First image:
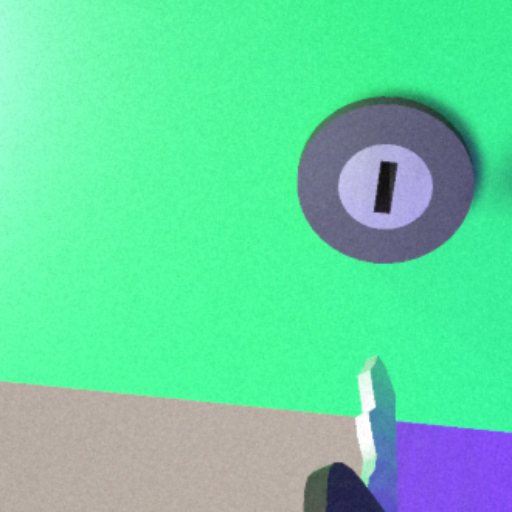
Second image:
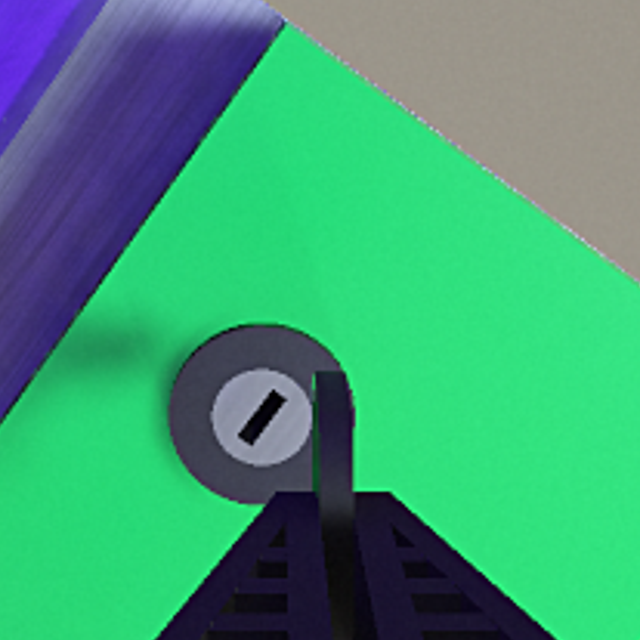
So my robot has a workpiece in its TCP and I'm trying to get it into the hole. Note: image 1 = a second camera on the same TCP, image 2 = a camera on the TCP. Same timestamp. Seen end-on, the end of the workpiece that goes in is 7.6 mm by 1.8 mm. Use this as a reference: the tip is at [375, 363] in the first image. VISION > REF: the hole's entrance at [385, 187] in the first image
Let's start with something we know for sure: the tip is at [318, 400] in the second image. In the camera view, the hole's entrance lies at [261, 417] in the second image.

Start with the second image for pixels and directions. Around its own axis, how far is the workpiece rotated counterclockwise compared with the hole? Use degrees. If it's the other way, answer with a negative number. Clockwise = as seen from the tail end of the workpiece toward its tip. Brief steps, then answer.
Across its tip, its midline runs from [311, 400] to [326, 400]
Matched to the hole, that would run from [312, 396] to [324, 404]
So it's rolled about 36° counterclockwise
Final answer: +36

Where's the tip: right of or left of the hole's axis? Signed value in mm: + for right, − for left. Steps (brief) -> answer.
Tip at [318, 400], hole at [261, 417]
Gap along the axis ≈ 26.6 mm
Pushed straight in, it lands at [313, 347]
Its miss has a component of 51.6 px right
Scale that way ≈ 7.34 px/mm
Offset = 51.6 / 7.34 = 7.0 mm
Final answer: +7.0

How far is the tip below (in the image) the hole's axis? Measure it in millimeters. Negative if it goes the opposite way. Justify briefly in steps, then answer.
Tip at [318, 400], hole at [261, 417]
Gap along the axis ≈ 26.6 mm
Pushed straight in, it lands at [313, 347]
Its miss has a component of 70.2 px up in the image
Scale that way ≈ 7.09 px/mm
Offset = 70.2 / 7.09 = 9.9 mm
Final answer: -9.9

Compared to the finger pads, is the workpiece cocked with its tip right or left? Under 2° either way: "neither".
neither
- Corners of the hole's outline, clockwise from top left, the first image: [380, 160], [398, 162], [390, 213], [373, 212]
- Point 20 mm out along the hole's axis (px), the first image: [386, 260]
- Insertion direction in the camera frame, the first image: [0.00, -0.63, 0.77]
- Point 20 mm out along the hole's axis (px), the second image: [260, 462]
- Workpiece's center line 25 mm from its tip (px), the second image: [325, 466]
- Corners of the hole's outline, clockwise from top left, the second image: [272, 388], [287, 399], [251, 446], [236, 436]
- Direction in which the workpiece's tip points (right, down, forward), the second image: [0.00, -0.23, 0.97]
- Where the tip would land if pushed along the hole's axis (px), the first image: [375, 259]
